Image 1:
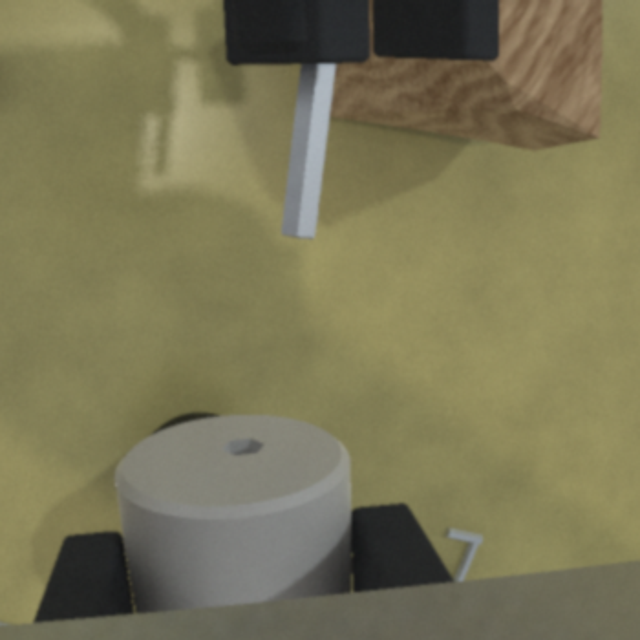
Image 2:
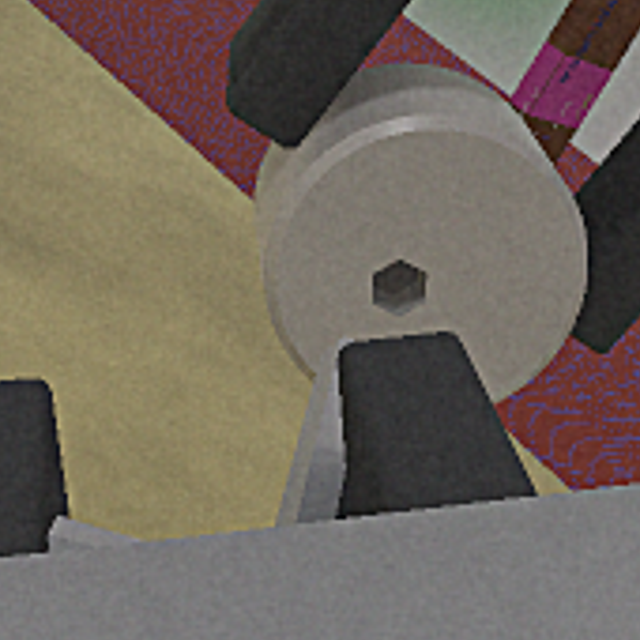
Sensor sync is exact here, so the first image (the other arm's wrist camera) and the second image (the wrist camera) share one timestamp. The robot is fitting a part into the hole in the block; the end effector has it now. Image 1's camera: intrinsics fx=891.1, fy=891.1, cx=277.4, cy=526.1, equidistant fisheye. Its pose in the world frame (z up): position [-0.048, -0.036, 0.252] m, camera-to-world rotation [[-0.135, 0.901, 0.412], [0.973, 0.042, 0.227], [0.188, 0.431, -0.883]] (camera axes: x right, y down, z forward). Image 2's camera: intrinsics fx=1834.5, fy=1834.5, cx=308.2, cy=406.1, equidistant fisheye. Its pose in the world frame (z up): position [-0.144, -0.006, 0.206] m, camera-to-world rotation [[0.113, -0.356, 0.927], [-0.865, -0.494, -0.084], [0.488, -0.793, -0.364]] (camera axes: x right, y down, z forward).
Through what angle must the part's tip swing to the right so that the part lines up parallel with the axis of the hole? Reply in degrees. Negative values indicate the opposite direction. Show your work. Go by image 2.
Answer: Tip at (350, 362)
20 mm back along its center line: (317, 504)
If it were straight, that would be at (387, 517)
The difference has a component of 63.4 px to the left
At about 19.6 px/mm, that's 63.4 / 19.6 = 3.2 mm
Its back end leans asin(3.2 / 20) = 9° that way, so its tip points to the right
Answer: -9

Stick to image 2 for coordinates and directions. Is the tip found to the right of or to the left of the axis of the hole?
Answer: left

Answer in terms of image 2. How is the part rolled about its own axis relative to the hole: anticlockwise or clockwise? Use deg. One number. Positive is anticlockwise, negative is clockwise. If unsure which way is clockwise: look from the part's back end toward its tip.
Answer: +15

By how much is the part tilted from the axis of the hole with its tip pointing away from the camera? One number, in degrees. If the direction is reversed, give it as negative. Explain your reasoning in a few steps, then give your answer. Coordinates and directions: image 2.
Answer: Tip at (350, 362)
20 mm back along its center line: (317, 504)
If it were straight, that would be at (387, 517)
The difference has a component of 28.9 px nearer to the camera
At about 17.25 px/mm, that's 28.9 / 17.25 = 1.7 mm
Its back end leans asin(1.7 / 20) = 5° that way, so its tip points further from the camera
Answer: +5

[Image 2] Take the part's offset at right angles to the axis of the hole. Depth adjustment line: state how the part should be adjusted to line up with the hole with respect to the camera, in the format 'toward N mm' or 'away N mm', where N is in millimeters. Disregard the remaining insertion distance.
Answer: away 4.9 mm
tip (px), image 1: (298, 236)
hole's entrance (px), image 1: (243, 446)
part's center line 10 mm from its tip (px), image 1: (310, 134)
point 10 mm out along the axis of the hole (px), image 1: (236, 354)
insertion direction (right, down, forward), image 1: [0.05, 0.88, 0.48]
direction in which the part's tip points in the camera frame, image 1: [-0.11, 0.91, 0.40]
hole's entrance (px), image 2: (399, 288)
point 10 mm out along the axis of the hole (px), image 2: (417, 341)
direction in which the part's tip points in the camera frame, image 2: [0.10, -0.38, 0.92]
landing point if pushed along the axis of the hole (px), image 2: (321, 244)
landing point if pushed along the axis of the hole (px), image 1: (306, 440)
